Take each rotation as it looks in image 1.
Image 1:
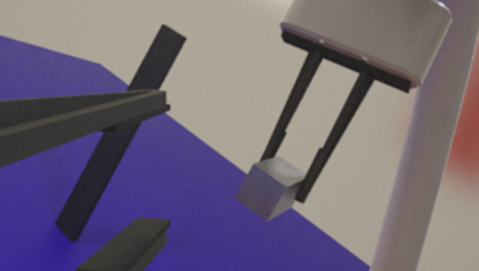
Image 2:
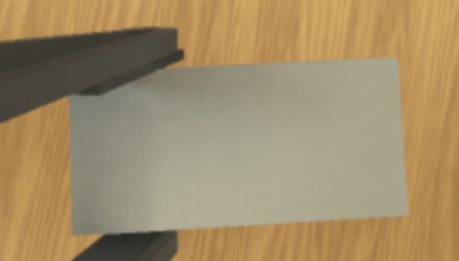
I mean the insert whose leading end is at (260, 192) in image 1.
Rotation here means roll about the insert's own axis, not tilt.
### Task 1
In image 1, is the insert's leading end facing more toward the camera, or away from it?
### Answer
Toward

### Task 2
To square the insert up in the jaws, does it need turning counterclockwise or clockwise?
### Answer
Counterclockwise

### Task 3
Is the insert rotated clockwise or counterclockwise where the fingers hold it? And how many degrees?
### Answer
8 degrees clockwise
